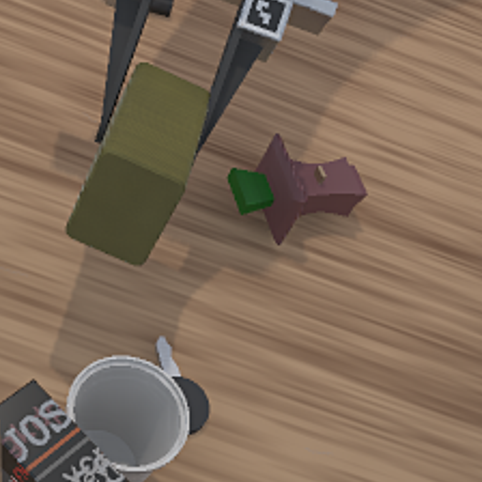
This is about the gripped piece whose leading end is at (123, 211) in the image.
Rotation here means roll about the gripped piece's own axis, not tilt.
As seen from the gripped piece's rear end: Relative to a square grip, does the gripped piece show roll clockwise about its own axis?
no
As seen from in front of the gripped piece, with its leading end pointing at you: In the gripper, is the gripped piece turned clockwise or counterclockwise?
clockwise
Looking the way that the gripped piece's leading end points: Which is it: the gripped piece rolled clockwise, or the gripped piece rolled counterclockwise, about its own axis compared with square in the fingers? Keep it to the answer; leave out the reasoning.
counterclockwise
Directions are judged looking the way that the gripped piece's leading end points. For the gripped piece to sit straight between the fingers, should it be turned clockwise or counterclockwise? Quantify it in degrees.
clockwise, 6 degrees
